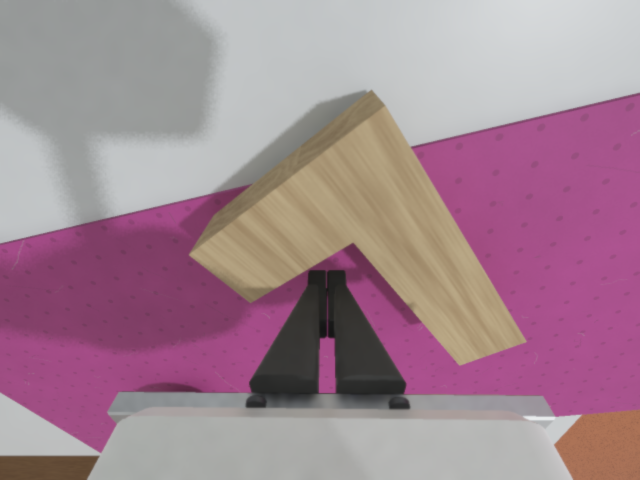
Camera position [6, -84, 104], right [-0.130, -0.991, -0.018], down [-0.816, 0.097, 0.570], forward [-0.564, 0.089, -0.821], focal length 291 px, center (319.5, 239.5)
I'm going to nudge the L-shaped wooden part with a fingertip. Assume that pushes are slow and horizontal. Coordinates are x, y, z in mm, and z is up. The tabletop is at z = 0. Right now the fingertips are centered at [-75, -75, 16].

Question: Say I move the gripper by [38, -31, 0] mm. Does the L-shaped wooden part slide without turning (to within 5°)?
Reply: No
